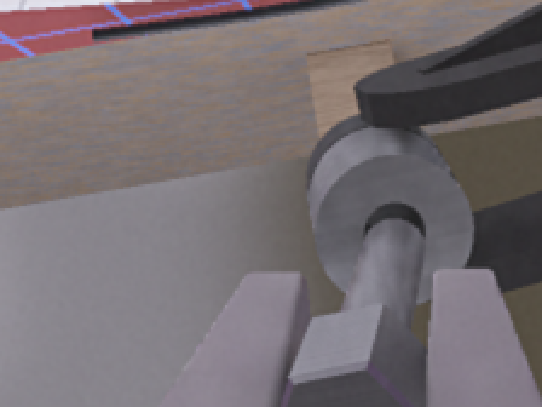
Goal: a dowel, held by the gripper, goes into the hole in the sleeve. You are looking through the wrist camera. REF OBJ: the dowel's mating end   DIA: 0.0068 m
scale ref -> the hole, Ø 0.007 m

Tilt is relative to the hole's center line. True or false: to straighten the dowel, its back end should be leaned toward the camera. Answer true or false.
false
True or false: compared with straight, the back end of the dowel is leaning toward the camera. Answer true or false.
true
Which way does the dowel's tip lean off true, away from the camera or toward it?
Away
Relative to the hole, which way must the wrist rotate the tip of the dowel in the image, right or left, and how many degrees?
Left, 9 degrees
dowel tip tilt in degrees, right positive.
9
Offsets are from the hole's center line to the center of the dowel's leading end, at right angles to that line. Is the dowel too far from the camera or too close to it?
Too close to the camera, by 1 mm.
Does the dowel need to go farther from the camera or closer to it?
Farther from the camera, by 1 mm.
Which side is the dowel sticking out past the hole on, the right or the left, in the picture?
left
